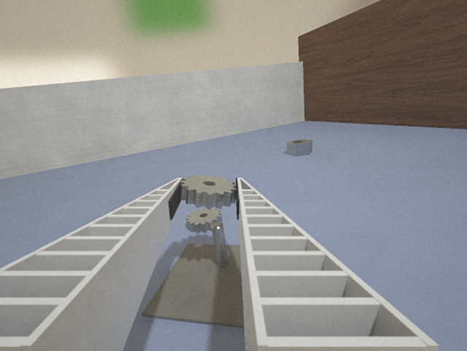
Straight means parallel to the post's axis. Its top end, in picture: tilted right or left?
right
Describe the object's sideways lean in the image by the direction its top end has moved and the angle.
Right, 14°
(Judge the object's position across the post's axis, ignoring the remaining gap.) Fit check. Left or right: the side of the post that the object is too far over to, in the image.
Left
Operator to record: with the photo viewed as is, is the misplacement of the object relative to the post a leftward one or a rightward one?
Leftward
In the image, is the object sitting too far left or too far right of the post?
Left
